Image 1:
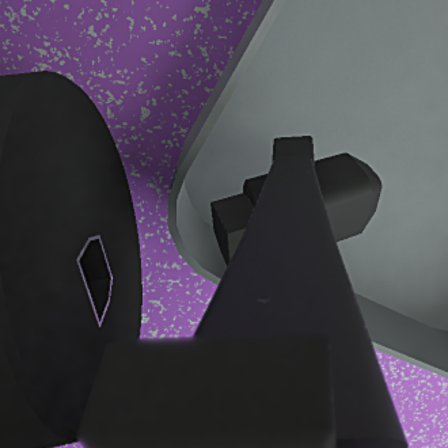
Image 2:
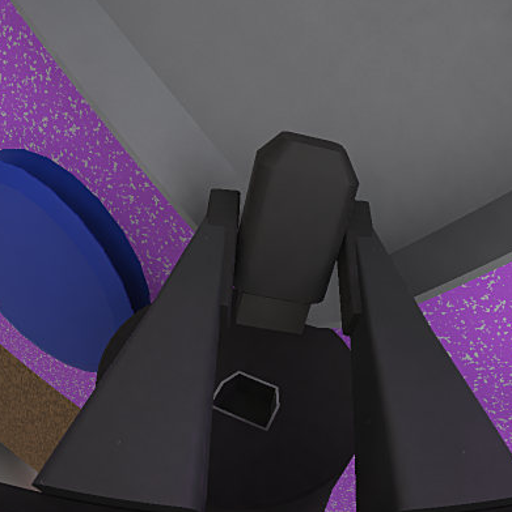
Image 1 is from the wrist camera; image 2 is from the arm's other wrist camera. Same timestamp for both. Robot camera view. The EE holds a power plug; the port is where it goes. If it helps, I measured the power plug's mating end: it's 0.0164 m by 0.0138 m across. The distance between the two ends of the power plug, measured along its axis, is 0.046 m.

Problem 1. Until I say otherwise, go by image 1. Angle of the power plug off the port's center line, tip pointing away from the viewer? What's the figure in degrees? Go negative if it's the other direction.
-13
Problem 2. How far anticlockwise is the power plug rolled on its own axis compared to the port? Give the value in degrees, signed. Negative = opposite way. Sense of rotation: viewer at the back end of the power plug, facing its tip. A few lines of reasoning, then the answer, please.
Across its tip, its midline runs from (211, 217) to (228, 255)
Matched to the port, that would run from (213, 224) to (227, 247)
So it's rolled about 22° anticlockwise
=> 22
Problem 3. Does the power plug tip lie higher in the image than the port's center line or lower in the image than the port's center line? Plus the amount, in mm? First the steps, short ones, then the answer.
Tip at (219, 235), port at (97, 274)
Gap along the axis ≈ 28.8 mm
Pushed straight in, it lands at (103, 254)
Its miss has a component of 18.6 px toward the top of the picture
Scale that way ≈ 4.17 px/mm
Offset = 18.6 / 4.17 = 4.5 mm
=> higher, 4.5 mm
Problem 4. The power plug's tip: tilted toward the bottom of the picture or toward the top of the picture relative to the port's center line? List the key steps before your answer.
Tip at (219, 235)
30 mm back along its center line: (322, 203)
If it were straight, that would be at (332, 217)
The difference has a component of 16.1 px toward the top of the picture
At about 3.64 px/mm, that's 16.1 / 3.64 = 4.4 mm
Its back end leans asin(4.4 / 30) = 8° that way, so its tip points toward the bottom of the picture
=> down
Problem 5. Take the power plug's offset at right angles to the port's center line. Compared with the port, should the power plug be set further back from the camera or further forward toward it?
Further forward
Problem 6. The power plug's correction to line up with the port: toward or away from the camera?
Toward
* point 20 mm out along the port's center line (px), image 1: (184, 259)
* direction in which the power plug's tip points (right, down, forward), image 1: [-0.90, 0.25, -0.36]
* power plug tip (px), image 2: (267, 314)
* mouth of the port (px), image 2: (247, 398)
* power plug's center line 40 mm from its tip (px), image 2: (307, 165)
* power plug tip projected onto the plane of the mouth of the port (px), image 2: (253, 379)
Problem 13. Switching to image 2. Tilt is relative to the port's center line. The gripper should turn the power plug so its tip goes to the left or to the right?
So the tip goes to the right.
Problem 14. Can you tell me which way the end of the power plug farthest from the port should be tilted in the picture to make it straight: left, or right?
Left
